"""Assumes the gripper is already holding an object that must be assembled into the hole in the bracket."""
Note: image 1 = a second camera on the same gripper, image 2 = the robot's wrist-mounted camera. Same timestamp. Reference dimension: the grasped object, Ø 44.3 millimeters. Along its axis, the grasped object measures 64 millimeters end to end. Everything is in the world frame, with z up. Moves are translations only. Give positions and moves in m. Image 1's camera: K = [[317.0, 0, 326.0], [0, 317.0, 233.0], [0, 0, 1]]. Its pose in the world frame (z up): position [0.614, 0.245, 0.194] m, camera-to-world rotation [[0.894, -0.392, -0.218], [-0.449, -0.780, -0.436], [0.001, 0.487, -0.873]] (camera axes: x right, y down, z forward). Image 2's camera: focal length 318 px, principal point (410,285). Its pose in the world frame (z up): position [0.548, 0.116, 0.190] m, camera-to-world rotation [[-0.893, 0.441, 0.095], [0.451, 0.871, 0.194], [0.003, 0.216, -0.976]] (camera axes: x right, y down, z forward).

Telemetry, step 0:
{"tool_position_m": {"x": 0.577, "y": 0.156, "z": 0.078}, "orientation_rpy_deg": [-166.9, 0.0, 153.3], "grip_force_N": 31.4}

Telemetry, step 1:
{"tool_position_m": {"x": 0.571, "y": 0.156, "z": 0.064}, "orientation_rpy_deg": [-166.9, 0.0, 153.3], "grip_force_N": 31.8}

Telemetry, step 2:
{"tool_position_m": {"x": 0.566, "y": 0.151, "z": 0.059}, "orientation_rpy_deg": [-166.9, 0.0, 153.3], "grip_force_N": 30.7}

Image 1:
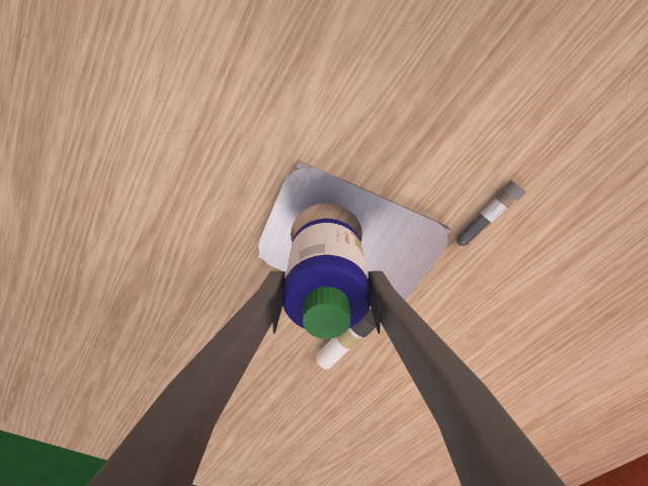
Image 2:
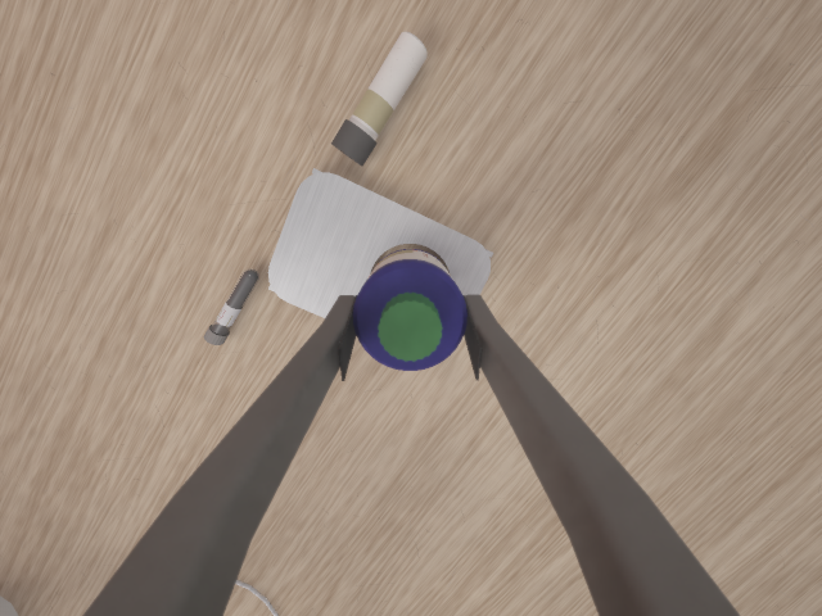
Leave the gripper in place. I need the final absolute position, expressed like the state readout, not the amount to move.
{"x": 0.566, "y": 0.151, "z": 0.059}

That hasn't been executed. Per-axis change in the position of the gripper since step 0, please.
{"x": -0.011, "y": -0.005, "z": -0.019}

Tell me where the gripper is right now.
{"x": 0.566, "y": 0.151, "z": 0.059}

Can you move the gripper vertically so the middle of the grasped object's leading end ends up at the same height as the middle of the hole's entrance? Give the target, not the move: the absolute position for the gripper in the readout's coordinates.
{"x": 0.566, "y": 0.151, "z": 0.045}

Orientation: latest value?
[-166.9, 0.0, 153.3]
